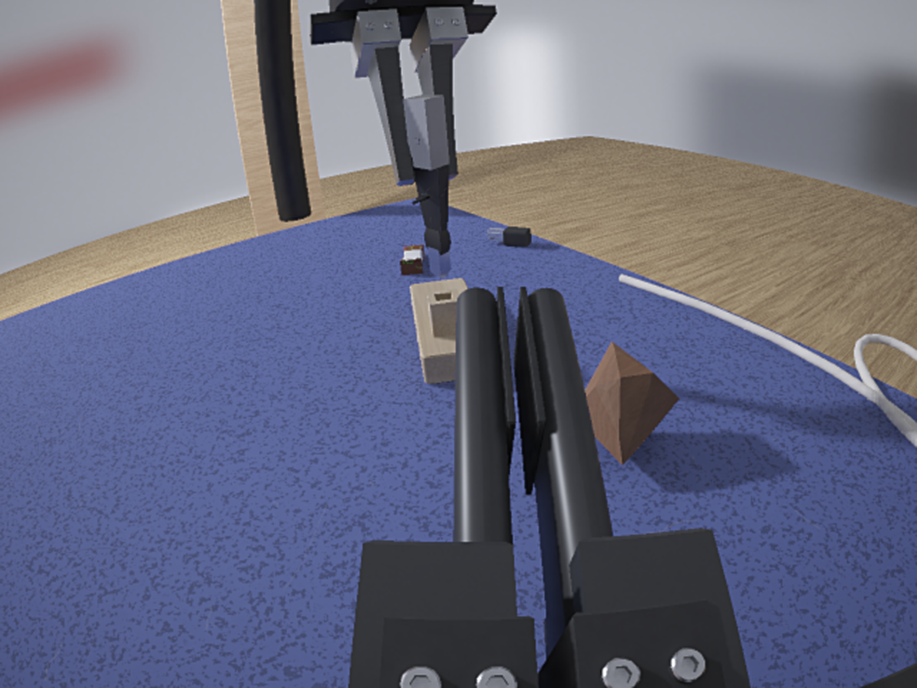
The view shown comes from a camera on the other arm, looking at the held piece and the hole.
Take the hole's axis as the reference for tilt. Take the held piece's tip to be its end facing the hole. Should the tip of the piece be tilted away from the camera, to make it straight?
No
